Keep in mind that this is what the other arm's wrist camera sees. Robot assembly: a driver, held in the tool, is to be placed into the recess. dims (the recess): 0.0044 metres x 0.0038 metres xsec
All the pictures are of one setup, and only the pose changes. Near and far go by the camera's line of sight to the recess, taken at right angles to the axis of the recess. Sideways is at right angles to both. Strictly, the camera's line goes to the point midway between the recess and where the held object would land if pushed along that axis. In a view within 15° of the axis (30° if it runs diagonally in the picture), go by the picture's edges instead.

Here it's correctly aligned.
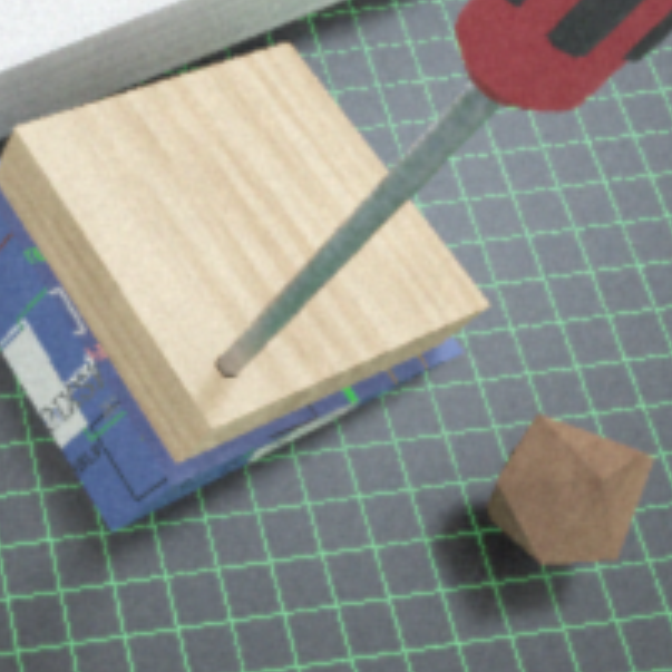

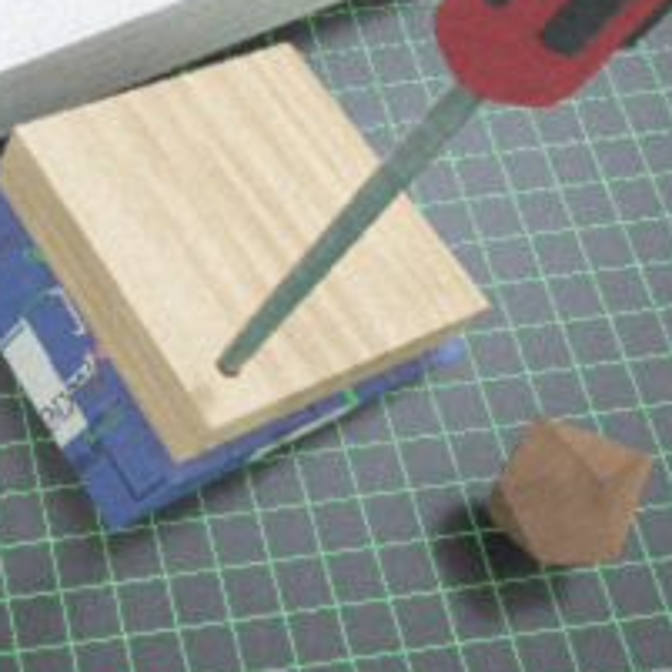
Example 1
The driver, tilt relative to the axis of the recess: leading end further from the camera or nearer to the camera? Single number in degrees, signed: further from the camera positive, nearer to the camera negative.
+4

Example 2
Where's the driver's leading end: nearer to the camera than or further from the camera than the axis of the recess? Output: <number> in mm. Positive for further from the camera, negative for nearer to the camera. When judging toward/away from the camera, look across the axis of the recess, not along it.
-4

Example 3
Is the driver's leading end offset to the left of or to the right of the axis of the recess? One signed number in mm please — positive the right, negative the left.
0

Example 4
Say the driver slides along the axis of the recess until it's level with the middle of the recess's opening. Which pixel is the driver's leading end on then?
(212, 379)
